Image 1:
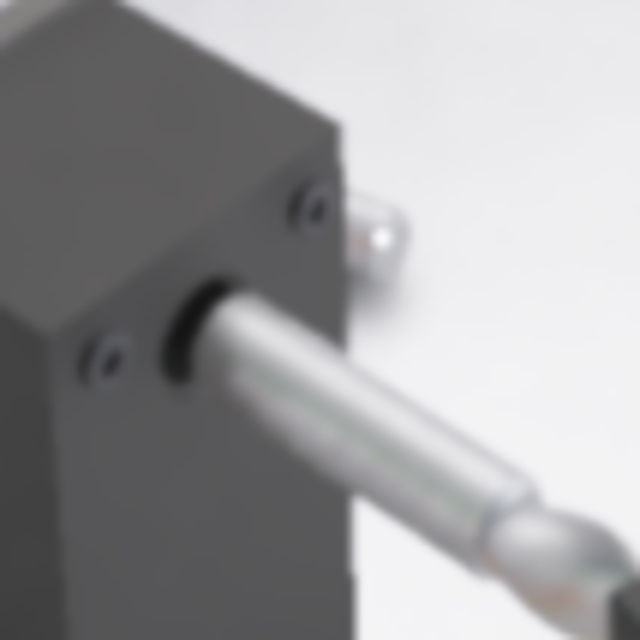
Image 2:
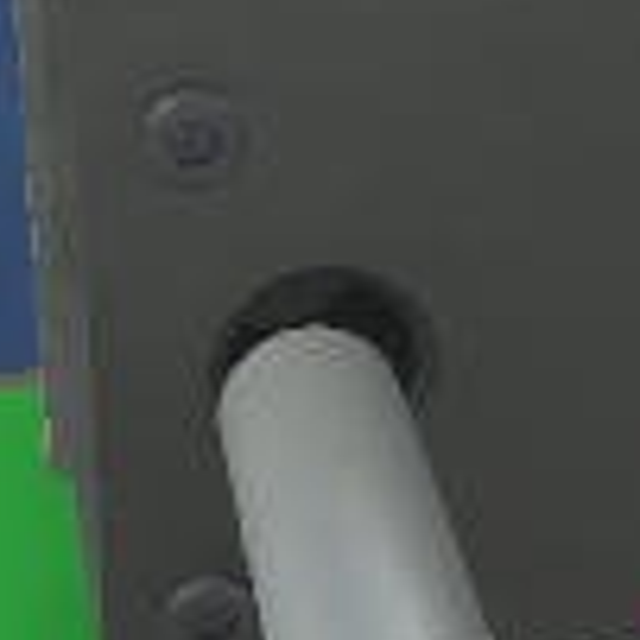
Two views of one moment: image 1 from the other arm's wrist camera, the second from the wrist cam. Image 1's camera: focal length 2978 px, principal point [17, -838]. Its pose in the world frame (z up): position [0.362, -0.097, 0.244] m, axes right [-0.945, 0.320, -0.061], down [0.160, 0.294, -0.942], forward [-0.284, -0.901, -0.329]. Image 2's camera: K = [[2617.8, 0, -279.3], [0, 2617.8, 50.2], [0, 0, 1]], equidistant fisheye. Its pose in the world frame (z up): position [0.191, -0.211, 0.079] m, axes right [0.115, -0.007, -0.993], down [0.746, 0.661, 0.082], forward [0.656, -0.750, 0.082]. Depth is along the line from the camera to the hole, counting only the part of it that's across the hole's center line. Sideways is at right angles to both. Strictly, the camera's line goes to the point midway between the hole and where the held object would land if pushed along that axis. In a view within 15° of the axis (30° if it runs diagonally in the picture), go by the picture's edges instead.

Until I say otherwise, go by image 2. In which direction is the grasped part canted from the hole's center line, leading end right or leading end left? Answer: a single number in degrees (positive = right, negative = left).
2

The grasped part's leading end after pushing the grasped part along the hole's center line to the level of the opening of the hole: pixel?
[300, 382]

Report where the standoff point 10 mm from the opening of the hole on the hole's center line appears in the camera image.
[358, 464]

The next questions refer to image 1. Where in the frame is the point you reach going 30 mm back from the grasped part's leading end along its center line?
[492, 519]

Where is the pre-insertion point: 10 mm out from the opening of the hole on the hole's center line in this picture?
[290, 393]

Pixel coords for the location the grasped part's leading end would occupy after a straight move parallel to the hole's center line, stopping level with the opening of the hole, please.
[202, 327]

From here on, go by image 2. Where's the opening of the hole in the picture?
[324, 377]

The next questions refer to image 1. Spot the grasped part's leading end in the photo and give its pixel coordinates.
[223, 340]

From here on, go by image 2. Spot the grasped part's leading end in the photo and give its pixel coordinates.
[308, 403]

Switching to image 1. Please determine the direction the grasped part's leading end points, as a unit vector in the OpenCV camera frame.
[-0.66, -0.19, 0.72]

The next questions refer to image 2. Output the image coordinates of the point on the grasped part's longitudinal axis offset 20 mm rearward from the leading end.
[368, 612]

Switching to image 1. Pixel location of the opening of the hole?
[205, 337]

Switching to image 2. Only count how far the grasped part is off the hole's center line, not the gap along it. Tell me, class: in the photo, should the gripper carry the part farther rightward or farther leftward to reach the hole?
It should carry it farther rightward.

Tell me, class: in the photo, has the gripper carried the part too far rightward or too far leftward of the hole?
It has carried it too far leftward.
